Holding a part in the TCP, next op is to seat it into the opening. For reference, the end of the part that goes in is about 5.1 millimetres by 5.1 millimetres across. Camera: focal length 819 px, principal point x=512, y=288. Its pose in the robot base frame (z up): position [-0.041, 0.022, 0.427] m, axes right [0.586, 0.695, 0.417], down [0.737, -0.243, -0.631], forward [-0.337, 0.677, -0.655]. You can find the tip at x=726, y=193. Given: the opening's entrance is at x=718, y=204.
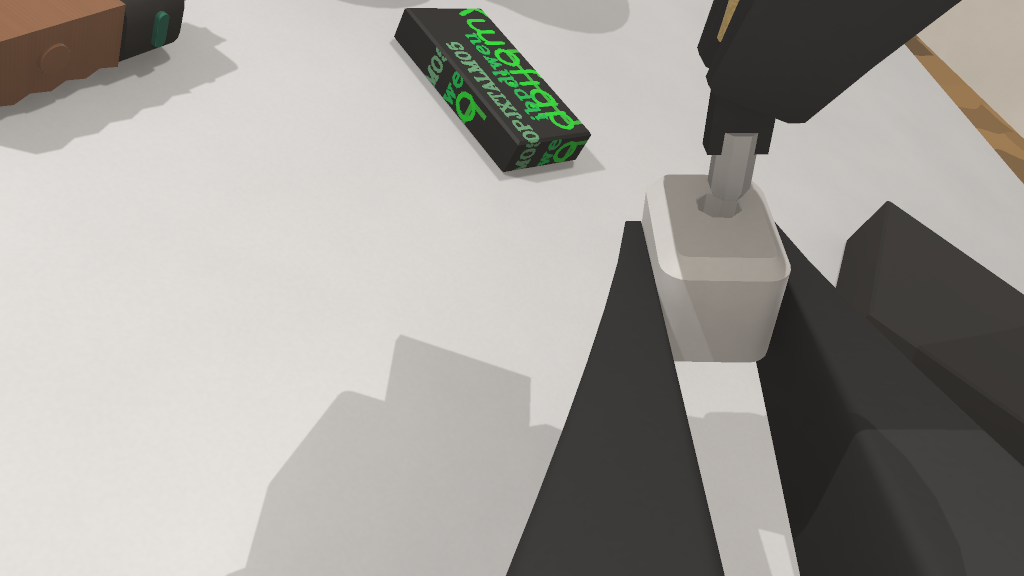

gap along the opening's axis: 0.7 mm

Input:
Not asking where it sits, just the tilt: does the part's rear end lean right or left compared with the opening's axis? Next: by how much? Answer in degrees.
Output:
1° left
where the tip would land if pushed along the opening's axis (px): x=726, y=197

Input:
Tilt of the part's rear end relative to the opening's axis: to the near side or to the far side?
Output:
far side

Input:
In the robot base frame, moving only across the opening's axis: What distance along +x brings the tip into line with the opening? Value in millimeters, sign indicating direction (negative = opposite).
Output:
+0.5
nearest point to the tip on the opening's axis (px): x=719, y=200

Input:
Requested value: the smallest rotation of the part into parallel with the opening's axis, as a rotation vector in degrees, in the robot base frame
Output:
[2, 3, 2]

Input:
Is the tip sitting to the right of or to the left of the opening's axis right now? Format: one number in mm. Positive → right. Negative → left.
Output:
+0.7

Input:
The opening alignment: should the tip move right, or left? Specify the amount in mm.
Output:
0.7 mm left
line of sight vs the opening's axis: 56°
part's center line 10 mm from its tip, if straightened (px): x=741, y=126

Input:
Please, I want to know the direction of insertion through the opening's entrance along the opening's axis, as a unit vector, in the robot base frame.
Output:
[0.33, 0.26, -0.91]

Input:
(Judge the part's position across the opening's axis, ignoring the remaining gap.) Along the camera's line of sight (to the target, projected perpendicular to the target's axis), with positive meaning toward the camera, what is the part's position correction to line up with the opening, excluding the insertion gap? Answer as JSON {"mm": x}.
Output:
{"mm": 2.0}
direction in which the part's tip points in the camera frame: [0.00, 0.80, 0.60]
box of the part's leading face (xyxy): [711, 186, 742, 200]
